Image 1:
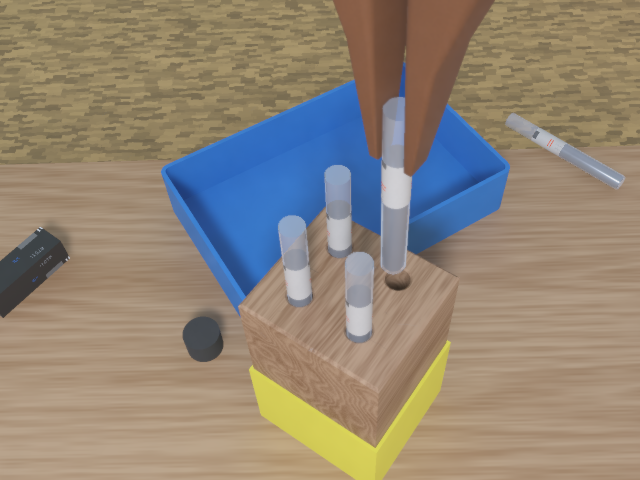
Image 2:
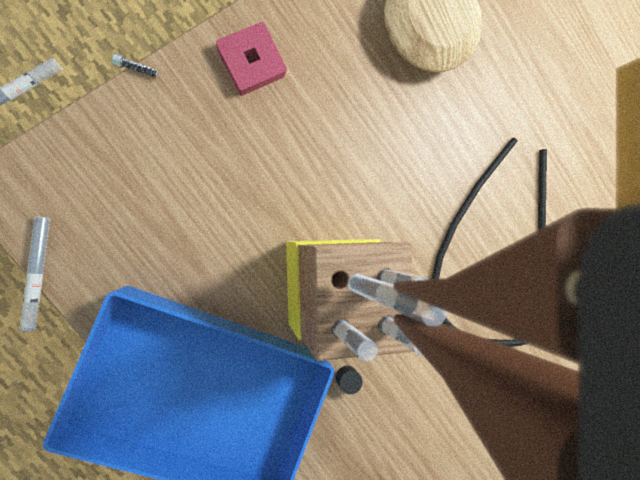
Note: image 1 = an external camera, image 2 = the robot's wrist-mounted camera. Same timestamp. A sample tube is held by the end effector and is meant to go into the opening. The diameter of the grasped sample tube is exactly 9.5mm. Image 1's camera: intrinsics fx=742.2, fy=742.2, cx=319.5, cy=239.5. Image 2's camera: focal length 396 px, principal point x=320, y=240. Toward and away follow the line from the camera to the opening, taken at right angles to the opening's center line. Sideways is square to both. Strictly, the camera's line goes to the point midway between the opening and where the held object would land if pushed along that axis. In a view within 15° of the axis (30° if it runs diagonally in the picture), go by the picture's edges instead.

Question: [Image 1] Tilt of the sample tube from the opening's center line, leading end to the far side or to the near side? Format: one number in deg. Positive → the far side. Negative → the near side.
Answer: 0.7
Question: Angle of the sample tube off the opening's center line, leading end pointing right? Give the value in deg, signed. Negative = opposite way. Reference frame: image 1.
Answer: 1.0
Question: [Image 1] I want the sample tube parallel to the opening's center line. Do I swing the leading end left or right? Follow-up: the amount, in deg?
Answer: 1.0 degrees left
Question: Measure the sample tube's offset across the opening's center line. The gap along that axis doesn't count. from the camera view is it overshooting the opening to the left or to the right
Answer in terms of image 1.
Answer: to the left
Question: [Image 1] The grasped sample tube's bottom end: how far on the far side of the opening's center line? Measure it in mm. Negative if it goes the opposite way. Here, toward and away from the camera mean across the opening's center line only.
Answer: -3.9
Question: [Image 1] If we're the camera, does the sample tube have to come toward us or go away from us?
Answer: away from us
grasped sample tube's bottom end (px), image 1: x=393, y=264
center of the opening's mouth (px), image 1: x=397, y=278
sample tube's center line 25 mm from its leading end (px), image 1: x=394, y=224
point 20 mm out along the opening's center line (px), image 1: x=400, y=249
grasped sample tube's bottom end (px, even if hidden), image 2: x=355, y=282
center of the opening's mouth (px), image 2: x=340, y=280
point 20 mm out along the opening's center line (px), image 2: x=350, y=284
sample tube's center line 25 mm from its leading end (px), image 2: x=373, y=289
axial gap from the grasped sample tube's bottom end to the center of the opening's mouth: 15.2 mm
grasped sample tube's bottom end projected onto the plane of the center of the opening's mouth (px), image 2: x=347, y=279
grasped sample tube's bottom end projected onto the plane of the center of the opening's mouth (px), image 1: x=391, y=286
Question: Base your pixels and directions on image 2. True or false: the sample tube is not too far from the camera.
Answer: False
